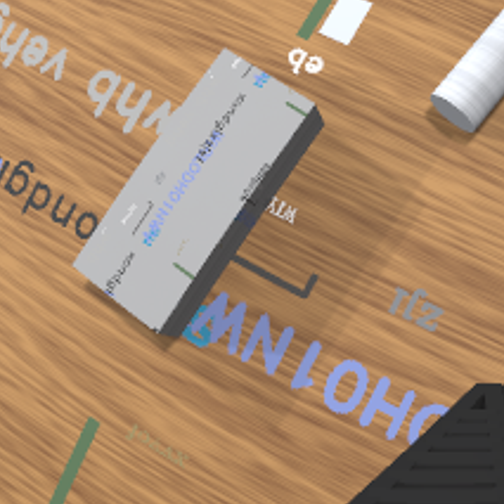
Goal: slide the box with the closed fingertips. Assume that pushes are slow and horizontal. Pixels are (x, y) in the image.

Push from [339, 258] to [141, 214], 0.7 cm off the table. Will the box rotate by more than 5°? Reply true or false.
true
